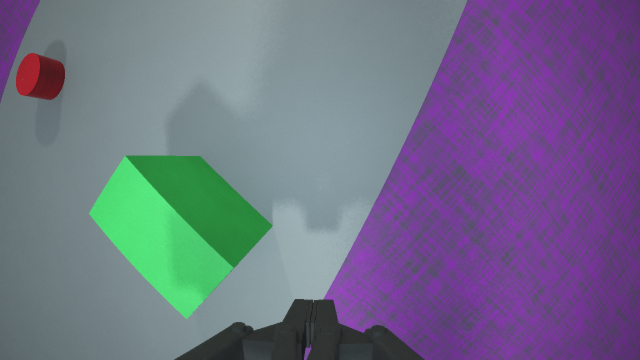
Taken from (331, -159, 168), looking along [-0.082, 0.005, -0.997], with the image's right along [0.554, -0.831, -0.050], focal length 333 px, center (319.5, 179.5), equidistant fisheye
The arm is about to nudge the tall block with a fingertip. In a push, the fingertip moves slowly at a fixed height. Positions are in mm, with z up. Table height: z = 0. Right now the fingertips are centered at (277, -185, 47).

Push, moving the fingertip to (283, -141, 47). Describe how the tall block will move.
It slides, and turns counterclockwise by about 10° (seen from above).

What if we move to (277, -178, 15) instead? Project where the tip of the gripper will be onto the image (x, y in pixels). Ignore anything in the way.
(306, 274)

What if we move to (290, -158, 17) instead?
(286, 230)

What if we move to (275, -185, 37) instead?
(312, 303)

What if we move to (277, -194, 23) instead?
(332, 297)

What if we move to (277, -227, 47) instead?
(397, 357)
